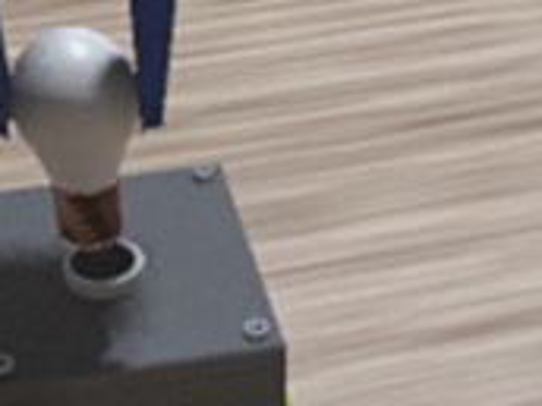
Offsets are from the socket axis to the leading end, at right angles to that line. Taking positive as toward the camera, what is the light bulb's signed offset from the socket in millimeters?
+14 mm

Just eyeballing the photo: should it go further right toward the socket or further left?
It should go further right.
